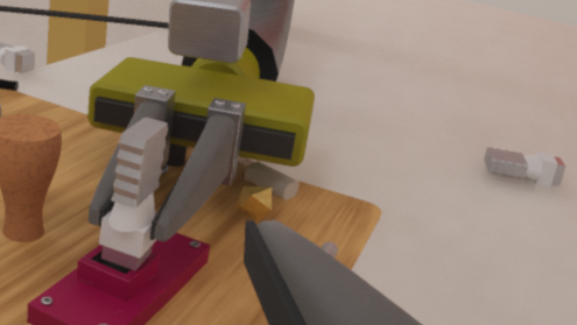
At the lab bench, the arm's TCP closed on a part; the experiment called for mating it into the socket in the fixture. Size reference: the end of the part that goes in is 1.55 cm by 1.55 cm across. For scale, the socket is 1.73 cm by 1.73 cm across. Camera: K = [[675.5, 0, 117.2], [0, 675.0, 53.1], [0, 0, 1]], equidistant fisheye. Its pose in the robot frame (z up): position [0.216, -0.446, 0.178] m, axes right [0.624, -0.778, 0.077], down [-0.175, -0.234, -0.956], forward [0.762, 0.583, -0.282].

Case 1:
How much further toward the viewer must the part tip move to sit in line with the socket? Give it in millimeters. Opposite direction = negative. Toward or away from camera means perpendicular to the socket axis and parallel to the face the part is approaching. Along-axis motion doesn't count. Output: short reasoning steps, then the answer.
Tip at [126, 256], socket at [119, 257]
Gap along the axis ≈ 1.8 mm
Pushed straight in, it lands at [126, 260]
Its miss has a component of 2.2 px toward the viewer
Scale that way ≈ 1.32 px/mm
Offset = 2.2 / 1.32 = 1.7 mm
So: -1.7

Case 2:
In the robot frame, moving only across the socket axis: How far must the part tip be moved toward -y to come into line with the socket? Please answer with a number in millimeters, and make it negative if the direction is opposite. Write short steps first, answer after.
Move to the right ≈ -2.9 mm, along [0.58, -0.82, 0.00]
Move away from the viewer ≈ 1.7 mm, along [0.82, 0.58, 0.00]
y: -2.9 × -0.82 + 1.7 × 0.58 = 3.4 mm
So: -3.4

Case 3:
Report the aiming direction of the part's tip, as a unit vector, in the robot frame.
[-0.04, 0.02, -1.00]

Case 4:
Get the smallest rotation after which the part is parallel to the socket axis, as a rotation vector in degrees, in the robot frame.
[-1, -2, 0]

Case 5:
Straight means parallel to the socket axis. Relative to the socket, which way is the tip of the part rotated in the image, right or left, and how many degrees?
Left, 2 degrees

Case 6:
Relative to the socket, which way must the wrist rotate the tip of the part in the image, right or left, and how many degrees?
Right, 2 degrees

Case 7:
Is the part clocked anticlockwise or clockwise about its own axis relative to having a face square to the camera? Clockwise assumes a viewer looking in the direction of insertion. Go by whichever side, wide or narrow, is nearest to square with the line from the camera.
clockwise

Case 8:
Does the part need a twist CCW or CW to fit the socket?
It needs a 7° twist CW.

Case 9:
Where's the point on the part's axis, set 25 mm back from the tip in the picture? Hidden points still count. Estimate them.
[134, 204]

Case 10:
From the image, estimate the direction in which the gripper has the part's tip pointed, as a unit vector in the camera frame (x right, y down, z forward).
[-0.12, 0.96, 0.27]

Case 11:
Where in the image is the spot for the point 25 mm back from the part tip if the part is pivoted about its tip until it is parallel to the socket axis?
[131, 204]
